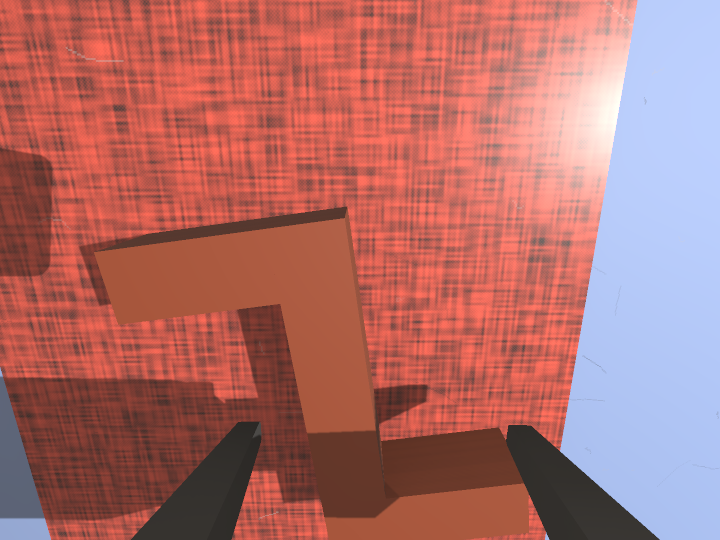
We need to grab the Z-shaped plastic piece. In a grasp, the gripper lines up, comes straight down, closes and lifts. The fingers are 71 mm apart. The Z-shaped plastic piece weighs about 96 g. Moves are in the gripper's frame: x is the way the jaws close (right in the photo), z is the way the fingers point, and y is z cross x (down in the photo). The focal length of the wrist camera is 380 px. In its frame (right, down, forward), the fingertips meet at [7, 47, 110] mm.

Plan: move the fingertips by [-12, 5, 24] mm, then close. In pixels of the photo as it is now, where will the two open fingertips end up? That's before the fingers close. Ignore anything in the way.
[245, 395] and [446, 397]

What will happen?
It's held firmly, and lifts cleanly.
